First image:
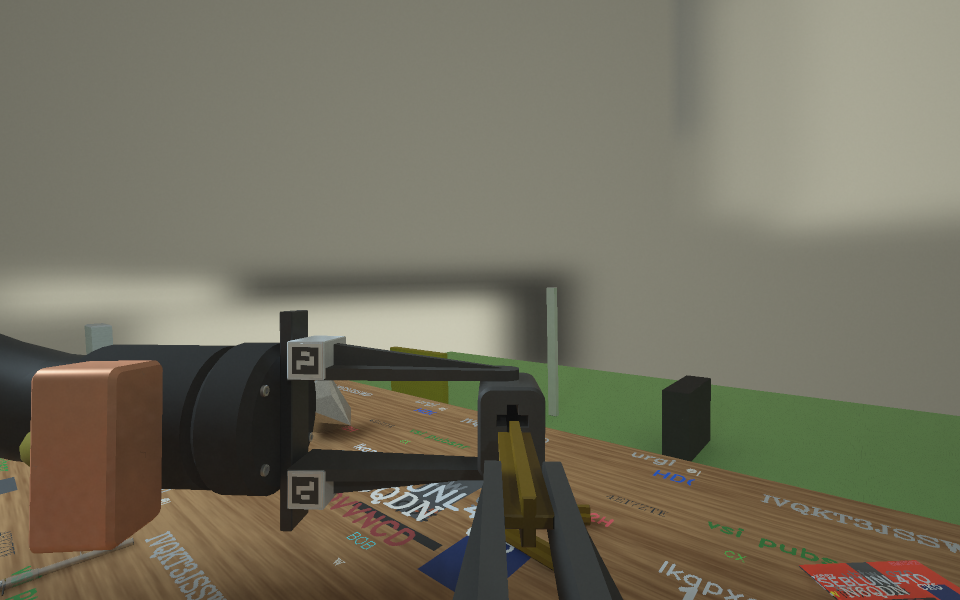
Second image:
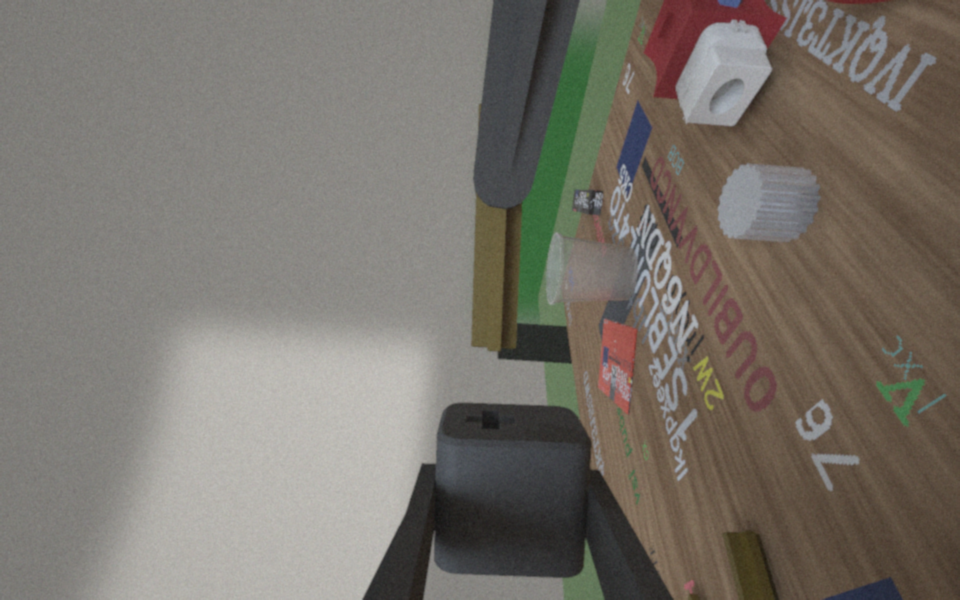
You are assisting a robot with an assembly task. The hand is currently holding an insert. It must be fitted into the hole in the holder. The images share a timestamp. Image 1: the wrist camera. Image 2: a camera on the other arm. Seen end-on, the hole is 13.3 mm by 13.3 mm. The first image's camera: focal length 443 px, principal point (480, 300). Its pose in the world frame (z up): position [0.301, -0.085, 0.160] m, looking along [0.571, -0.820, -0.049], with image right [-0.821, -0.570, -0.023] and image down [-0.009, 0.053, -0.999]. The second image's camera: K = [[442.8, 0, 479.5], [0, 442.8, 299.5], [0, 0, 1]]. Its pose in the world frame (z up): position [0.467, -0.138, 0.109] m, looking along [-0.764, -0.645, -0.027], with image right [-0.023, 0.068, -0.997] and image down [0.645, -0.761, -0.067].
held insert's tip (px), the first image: (514, 436)
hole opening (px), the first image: (512, 420)
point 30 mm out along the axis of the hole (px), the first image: (517, 445)
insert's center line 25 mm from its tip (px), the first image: (518, 462)
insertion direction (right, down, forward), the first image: [0.02, -0.01, 1.00]
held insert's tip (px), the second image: (493, 346)
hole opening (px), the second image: (490, 419)
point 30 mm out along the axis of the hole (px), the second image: (494, 311)
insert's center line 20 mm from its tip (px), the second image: (496, 272)
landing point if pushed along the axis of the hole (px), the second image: (490, 419)
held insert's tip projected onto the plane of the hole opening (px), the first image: (511, 420)
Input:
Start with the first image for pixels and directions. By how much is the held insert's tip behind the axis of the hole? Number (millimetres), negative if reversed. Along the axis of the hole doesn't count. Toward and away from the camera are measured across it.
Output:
-0.2
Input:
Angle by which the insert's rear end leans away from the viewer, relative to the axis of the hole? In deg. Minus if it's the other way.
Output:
0
